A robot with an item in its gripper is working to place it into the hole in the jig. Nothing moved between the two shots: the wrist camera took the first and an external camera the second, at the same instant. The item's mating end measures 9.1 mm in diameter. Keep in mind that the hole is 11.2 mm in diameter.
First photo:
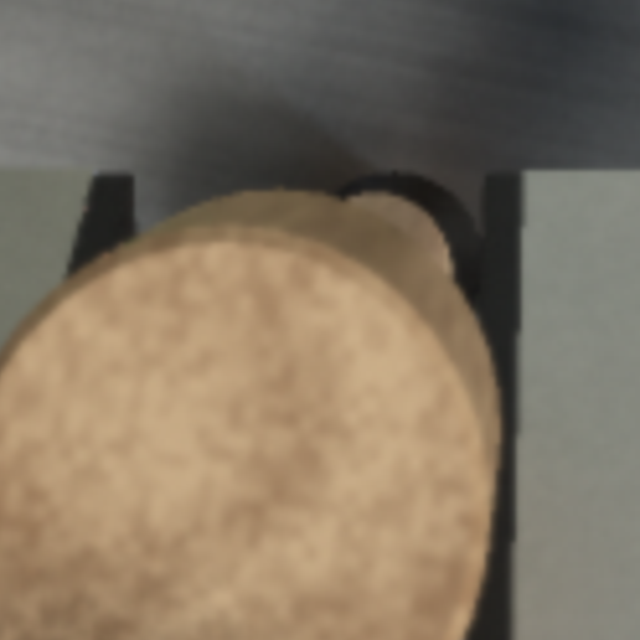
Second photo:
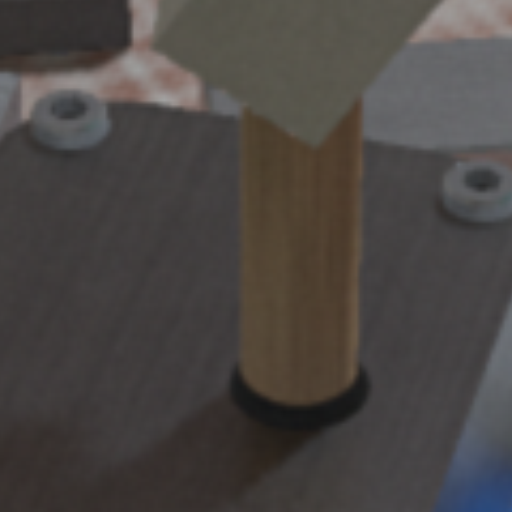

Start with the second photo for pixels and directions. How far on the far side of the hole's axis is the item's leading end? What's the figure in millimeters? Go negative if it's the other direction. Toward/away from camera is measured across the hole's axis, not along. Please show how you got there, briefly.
Tip at (298, 378), hole at (299, 385)
Gap along the axis ≈ 1.5 mm
Pushed straight in, it lands at (298, 392)
Its miss has a component of 7.2 px toward the camera
Scale that way ≈ 8.12 px/mm
Offset = 7.2 / 8.12 = 0.9 mm
Answer: -0.9
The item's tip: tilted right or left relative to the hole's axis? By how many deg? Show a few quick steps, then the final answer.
Tip at (298, 378)
20 mm back along its center line: (301, 170)
If it were straight, that would be at (301, 170)
The difference has a component of 0.0 px right
At about 13.41 px/mm, that's 0.0 / 13.41 = 0.0 mm
Its tail end leans asin(0.0 / 20) = 0° that way
Answer: 0°
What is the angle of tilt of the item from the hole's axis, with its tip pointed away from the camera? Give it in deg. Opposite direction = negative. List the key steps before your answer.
If it were straight, the item would be seen about 51° from end-on
It's seen about 51° from end-on
Its tail end leans 51 - 51 = 0°
Answer: 0
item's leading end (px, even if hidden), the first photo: (375, 273)
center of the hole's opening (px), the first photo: (391, 270)
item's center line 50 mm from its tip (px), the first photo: (292, 398)
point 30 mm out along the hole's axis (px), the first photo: (354, 333)
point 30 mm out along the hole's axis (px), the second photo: (303, 69)
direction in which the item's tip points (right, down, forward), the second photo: [-0.03, 0.73, 0.68]
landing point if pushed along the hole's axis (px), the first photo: (376, 270)
